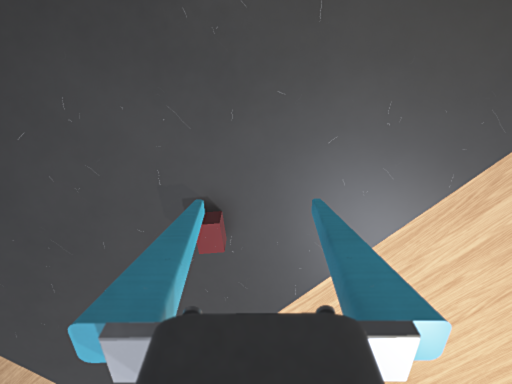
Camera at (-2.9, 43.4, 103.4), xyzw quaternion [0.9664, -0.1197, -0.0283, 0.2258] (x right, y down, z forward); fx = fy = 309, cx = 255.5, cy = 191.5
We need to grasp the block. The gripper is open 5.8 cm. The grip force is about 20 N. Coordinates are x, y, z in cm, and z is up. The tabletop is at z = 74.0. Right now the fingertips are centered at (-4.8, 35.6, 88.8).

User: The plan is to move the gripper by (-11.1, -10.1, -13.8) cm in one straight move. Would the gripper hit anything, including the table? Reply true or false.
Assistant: true
